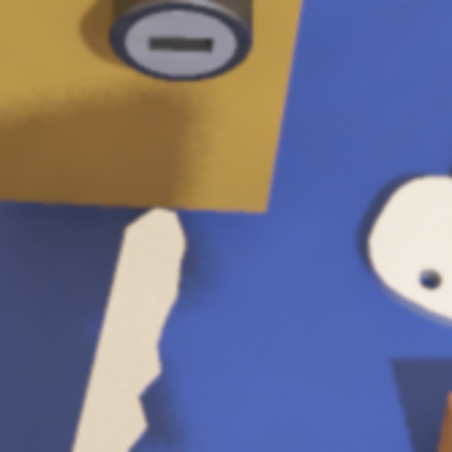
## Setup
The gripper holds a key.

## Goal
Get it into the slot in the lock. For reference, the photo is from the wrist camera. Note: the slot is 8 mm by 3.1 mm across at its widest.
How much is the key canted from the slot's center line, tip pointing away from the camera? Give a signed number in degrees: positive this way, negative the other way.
-10
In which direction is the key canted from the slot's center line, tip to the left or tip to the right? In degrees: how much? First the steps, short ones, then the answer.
Tip at (164, 214)
20 mm back along its center line: (126, 380)
If it were straight, that would be at (156, 376)
The difference has a component of 30.9 px to the left
At about 9.08 px/mm, that's 30.9 / 9.08 = 3.4 mm
Its rear end leans asin(3.4 / 20) = 10° that way, so its tip points to the right
Final answer: 10° right
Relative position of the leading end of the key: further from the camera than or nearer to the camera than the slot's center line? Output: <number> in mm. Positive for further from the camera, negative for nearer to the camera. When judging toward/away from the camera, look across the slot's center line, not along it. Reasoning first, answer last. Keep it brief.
Tip at (164, 214), slot at (180, 44)
Gap along the axis ≈ 22.5 mm
Pushed straight in, it lands at (172, 54)
Its miss has a component of 11.0 px further from the camera
Scale that way ≈ 4.64 px/mm
Offset = 11.0 / 4.64 = 2.4 mm
Final answer: 2.4
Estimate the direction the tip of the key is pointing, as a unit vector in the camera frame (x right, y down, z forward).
[0.24, -0.92, 0.32]
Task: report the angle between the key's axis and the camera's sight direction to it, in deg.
72
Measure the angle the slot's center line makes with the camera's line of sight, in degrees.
55
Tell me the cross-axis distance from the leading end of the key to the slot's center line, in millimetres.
2.5
